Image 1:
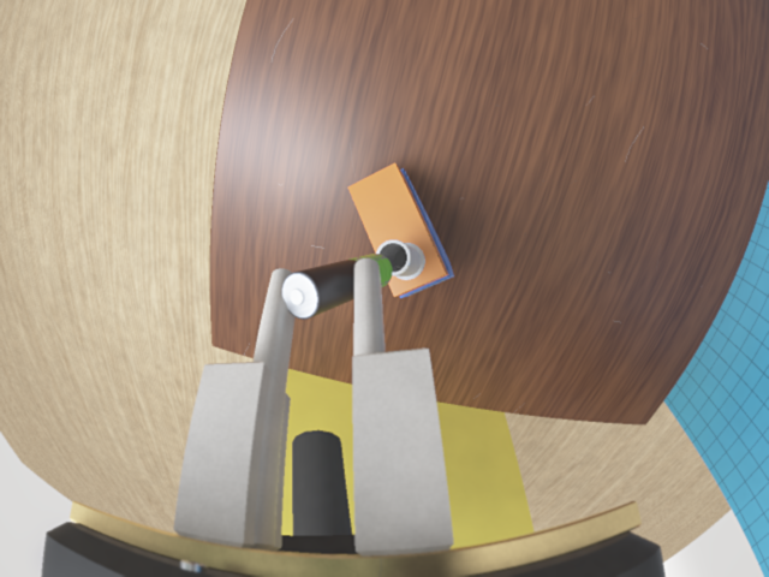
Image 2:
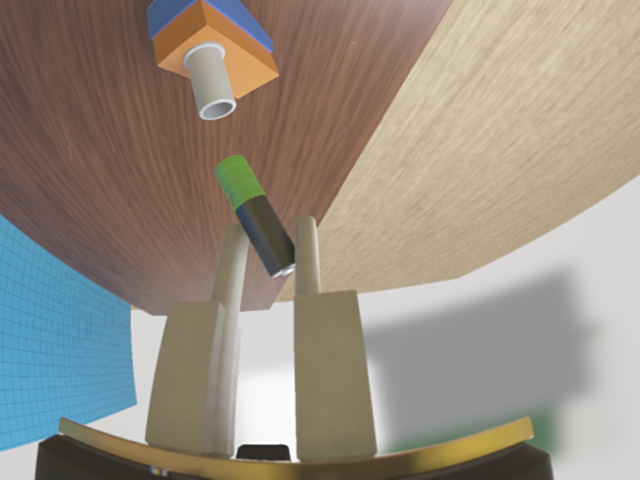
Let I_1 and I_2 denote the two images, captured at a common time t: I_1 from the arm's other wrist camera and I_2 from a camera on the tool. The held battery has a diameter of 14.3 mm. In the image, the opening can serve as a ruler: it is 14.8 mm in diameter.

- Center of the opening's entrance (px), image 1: (392, 257)
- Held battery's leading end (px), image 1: (377, 270)
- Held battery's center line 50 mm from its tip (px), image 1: (299, 296)
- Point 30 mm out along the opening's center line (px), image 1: (375, 253)
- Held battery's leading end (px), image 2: (229, 165)
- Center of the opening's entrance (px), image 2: (217, 110)
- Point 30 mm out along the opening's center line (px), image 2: (234, 167)
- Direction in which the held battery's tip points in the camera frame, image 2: [-0.51, -0.85, 0.11]
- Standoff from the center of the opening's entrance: 3.04 cm
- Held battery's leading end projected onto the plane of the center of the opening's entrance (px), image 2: (212, 105)
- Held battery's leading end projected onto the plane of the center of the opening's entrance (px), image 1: (394, 272)
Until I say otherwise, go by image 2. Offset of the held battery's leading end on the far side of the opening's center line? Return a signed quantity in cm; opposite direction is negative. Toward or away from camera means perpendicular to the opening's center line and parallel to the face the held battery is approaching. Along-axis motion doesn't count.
-0.71
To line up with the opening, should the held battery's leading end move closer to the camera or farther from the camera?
Farther
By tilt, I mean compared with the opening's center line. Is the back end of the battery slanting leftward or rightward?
It slants rightward.
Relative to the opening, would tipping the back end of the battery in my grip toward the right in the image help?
No
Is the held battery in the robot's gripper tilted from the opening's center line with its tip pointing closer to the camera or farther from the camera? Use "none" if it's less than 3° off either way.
Farther
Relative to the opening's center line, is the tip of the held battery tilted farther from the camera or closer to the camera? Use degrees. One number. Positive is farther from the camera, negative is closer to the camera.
12
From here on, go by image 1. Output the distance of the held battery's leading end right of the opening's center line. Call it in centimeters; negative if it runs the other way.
0.08
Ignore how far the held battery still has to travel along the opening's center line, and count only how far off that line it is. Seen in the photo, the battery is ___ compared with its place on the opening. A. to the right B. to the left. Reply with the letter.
A
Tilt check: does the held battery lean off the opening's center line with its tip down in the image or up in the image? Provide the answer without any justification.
Up
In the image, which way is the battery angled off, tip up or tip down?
Tip up
